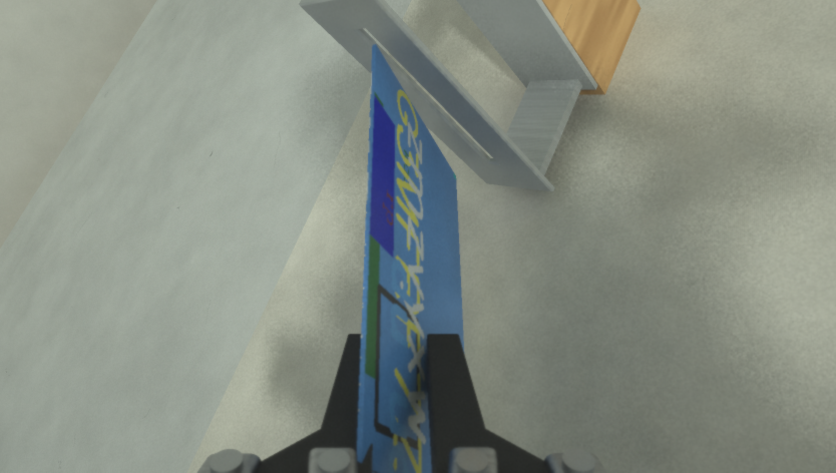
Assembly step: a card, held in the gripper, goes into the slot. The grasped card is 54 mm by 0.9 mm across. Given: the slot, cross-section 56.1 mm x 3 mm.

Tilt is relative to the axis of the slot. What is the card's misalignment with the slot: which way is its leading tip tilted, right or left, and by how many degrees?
Left, 21 degrees
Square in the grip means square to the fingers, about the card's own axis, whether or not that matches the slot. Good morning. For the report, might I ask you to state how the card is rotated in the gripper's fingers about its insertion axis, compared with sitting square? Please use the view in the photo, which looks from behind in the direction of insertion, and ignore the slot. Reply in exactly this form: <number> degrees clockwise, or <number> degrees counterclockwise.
23 degrees counterclockwise
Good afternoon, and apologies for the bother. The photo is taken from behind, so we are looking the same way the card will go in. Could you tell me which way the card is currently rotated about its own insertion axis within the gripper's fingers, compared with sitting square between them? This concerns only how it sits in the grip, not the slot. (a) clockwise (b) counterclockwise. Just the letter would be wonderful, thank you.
b
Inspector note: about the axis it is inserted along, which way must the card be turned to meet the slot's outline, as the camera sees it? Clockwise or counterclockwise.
counterclockwise
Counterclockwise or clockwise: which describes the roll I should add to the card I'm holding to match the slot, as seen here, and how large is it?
Counterclockwise, 16°.
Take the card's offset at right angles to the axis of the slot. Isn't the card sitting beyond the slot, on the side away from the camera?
Yes
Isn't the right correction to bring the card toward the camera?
Yes
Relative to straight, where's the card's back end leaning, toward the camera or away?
It's leaning toward the camera.
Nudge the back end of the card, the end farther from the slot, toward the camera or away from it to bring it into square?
Away from it
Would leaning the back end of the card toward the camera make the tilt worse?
Yes
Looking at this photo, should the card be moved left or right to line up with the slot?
It should be moved right.
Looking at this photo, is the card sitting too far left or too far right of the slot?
It's sitting too far left.
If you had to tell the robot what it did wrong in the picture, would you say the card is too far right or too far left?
I'd say it's too far left.
